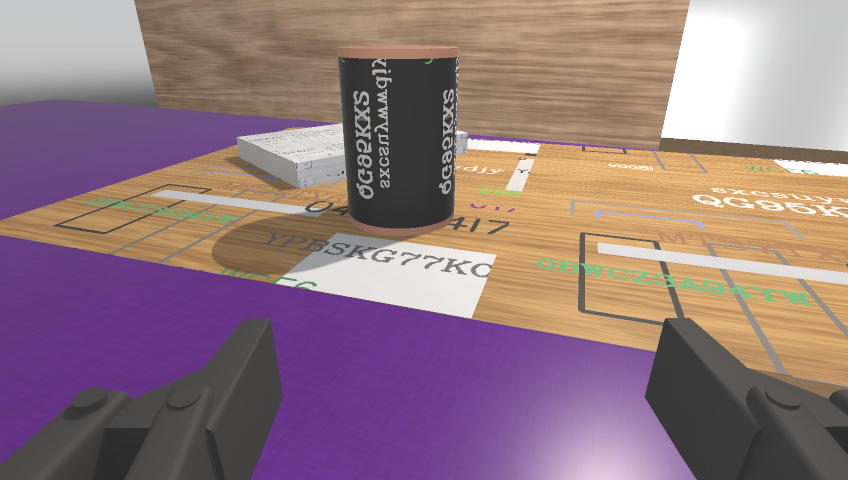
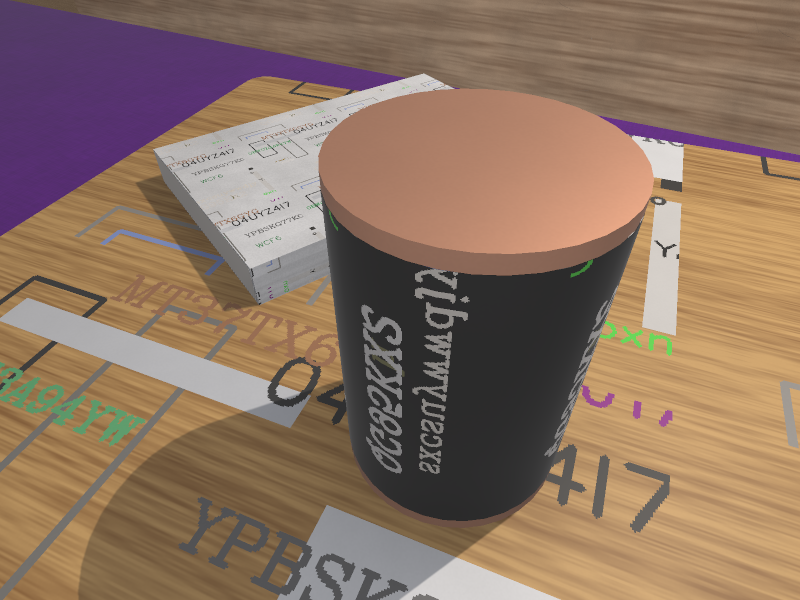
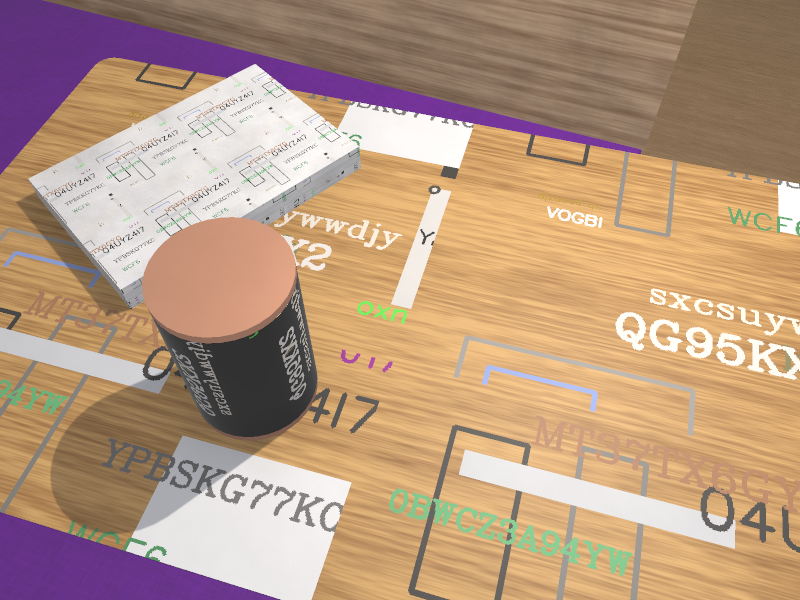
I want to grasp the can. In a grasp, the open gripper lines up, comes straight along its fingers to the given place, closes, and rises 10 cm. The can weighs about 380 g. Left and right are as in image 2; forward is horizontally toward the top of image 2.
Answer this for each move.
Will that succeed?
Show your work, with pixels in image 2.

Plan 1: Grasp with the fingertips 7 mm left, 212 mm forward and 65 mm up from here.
Open fingertips: (291, 145) and (707, 158)
Their height above the table: 116 mm
Way in: clear.
The fingers overlap it by 27 mm from their tips.
Width at the pads: 69 mm
Once gripped, the pads press on it about 20° from head-on.
Weight: about 380 g
Center of mass: (462, 322)
The pads can hold that.
Answer: Yes
